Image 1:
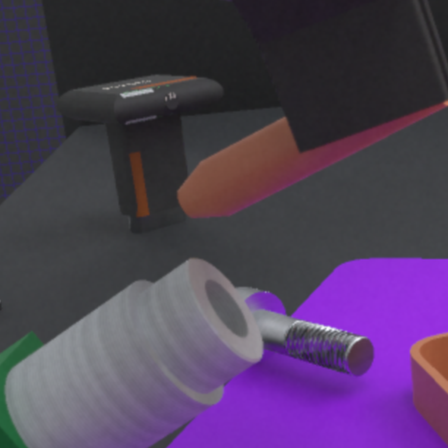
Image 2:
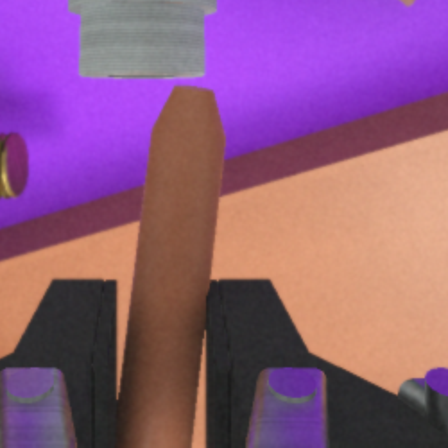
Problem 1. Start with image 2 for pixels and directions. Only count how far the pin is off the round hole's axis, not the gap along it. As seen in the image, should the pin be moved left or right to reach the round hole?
Left
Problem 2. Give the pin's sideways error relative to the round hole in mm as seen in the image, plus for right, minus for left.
+7.5 mm
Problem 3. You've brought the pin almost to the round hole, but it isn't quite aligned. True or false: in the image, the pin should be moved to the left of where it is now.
True
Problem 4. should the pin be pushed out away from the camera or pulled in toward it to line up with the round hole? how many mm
pushed out away from the camera, 17.9 mm
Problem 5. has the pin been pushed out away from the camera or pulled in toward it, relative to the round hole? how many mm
pulled in toward the camera, 17.9 mm
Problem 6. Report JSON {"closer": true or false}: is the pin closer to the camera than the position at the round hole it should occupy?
{"closer": true}
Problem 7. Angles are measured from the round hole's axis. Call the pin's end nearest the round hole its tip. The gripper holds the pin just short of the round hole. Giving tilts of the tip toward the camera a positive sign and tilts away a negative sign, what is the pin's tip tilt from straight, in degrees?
+8°
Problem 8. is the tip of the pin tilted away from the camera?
no
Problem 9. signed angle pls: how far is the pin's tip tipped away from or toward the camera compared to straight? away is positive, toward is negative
-8°
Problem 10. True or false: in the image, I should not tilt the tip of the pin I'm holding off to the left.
False
